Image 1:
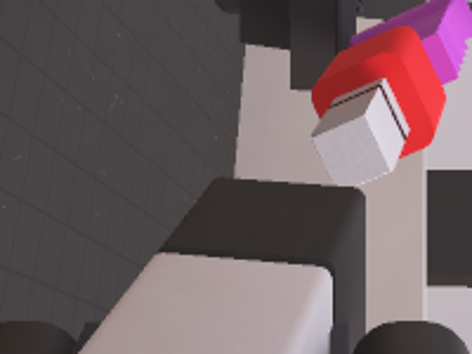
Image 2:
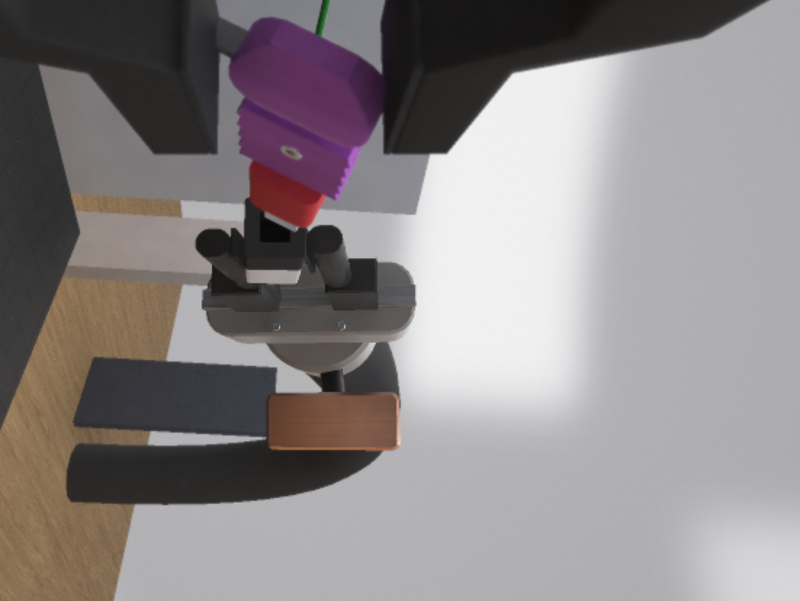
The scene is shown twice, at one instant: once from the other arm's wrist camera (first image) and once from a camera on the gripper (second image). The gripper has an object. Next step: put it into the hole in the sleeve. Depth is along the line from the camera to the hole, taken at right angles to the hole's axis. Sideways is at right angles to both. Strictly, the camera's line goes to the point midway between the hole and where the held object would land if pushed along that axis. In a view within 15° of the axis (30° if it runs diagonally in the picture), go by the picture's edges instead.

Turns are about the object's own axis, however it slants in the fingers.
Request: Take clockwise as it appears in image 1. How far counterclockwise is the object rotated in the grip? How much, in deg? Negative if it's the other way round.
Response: +26
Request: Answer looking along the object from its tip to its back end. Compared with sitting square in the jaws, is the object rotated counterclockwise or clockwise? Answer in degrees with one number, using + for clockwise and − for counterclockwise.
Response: -26
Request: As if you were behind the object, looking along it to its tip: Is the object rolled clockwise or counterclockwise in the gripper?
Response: clockwise
